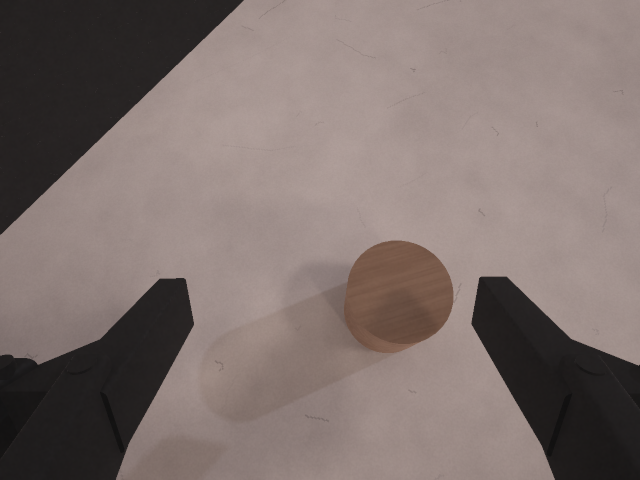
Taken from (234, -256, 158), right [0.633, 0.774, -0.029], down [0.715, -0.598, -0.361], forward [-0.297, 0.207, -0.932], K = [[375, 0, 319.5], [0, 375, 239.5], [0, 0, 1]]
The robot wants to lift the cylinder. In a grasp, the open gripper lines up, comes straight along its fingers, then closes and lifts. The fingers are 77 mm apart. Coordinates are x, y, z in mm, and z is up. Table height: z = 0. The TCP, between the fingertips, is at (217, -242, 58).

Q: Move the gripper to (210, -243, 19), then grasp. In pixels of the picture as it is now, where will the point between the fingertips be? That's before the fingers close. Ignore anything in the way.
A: (317, 308)

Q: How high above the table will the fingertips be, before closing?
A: 19 mm

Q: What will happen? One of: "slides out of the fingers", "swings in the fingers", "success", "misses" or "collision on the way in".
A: collision on the way in

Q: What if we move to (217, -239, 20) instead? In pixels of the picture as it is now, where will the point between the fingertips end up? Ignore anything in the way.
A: (338, 316)

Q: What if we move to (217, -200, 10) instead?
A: (410, 260)

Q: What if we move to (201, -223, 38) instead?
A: (344, 240)

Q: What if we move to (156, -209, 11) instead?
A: (300, 173)
